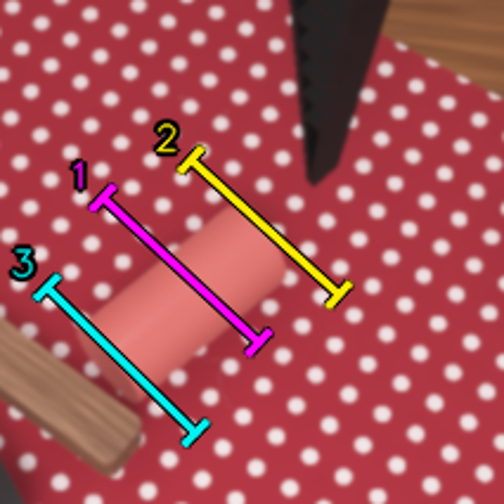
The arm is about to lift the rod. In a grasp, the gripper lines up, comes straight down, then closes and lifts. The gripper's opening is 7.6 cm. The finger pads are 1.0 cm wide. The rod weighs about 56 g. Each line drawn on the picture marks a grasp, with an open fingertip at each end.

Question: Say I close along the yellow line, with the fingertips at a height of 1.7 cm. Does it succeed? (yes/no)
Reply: no
